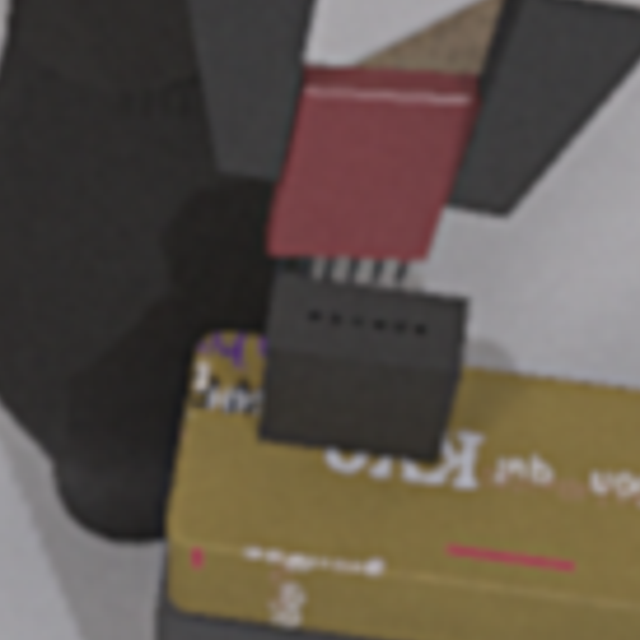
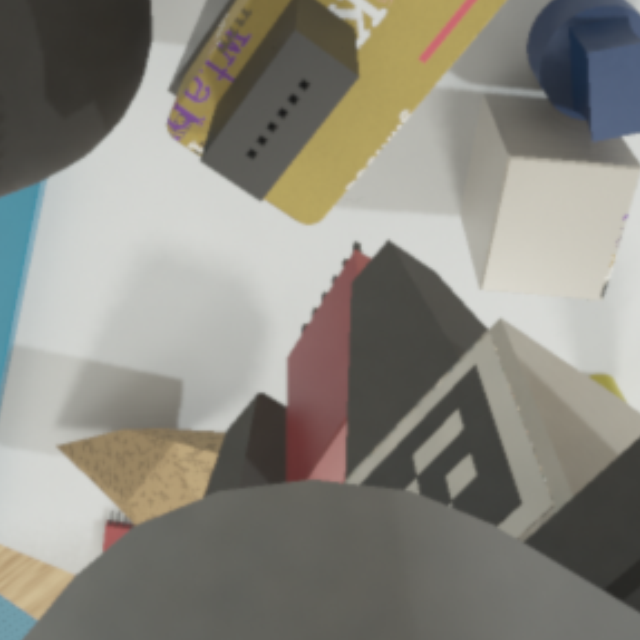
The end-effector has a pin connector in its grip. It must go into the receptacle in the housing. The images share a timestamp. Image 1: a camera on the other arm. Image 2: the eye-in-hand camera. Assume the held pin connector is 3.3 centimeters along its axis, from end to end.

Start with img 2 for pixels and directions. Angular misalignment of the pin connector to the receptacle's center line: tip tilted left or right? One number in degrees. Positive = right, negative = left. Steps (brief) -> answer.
Tip at (330, 286)
30 mm back along its center line: (343, 431)
If it were straight, that would be at (330, 445)
The difference has a component of 11.8 px right
At about 10.53 px/mm, that's 11.8 / 10.53 = 1.1 mm
Its rear end leans asin(1.1 / 30) = 2° that way, so its tip points left
Answer: -2

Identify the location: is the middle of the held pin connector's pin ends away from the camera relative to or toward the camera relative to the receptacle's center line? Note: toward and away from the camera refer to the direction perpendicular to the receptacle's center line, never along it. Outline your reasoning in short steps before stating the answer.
Img 2: tip at (330, 286), receptacle at (277, 120)
Img 1: tip at (338, 277), receptacle at (368, 321)
Let g be the gap along the axis, d the offset away from img 2's camera, and s the offset to the right in img 2
s ≈ 8.2 mm
In img 2 it looks 18.9 mm out along the axis: 0.36 g + 0.93 d - 0.08 s = 18.9
In img 1 it looks 4.1 mm out along the axis: 0.54 g - 0.48 d - 0.69 s = 4.1
Solving: g = 27.4 mm, d = 10.4 mm
Answer: away

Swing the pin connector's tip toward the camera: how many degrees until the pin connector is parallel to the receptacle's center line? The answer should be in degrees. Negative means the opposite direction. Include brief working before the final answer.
If it were straight, the pin connector would be seen about 31° from end-on
It's seen about 27° from end-on
Its rear end leans 31 - 27 = 4° toward the camera, so its tip points away from the camera
Answer: 4

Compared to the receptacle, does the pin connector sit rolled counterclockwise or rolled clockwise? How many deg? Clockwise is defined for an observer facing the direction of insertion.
counterclockwise, 8°

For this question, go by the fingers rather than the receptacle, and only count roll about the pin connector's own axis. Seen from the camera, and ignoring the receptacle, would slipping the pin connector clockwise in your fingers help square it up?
Yes

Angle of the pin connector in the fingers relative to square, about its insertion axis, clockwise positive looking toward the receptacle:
-8°

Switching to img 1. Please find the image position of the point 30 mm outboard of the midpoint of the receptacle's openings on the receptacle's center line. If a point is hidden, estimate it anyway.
(394, 171)

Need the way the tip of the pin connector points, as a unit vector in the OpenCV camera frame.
[-0.07, 0.45, 0.89]

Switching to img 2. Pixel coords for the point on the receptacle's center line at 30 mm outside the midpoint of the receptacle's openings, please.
(264, 215)

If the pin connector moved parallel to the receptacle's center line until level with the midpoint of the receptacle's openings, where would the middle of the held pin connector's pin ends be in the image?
(330, 191)

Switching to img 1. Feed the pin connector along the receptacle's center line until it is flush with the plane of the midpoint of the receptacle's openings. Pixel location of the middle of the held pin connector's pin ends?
(320, 406)

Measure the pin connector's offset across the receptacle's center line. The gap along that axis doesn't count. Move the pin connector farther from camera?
Yes

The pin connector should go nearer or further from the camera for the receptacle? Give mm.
Further, 12.7 mm.
